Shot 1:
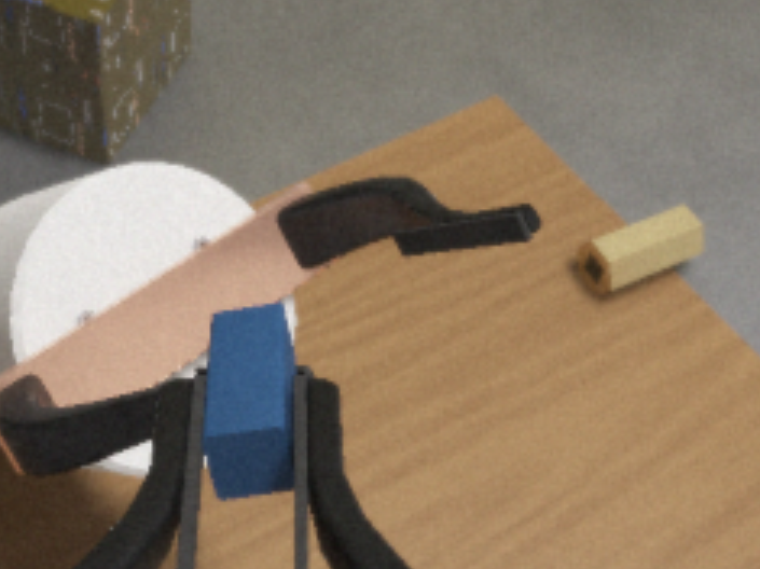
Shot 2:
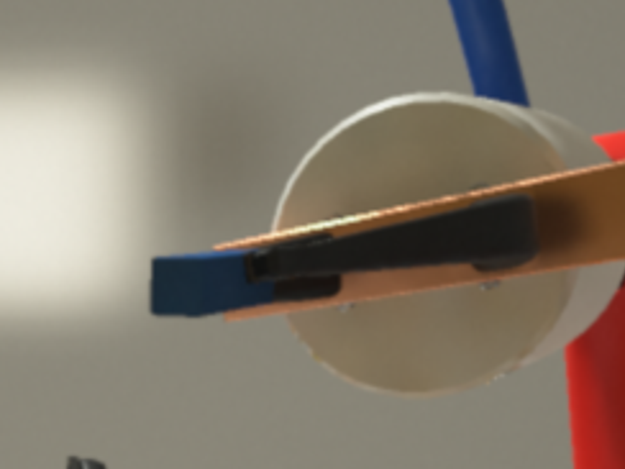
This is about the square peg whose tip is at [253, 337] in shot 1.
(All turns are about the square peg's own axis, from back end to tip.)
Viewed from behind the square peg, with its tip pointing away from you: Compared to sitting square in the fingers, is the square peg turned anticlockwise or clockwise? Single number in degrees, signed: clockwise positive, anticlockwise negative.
-11
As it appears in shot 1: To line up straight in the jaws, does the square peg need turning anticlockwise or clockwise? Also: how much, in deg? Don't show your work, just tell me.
clockwise, 11°
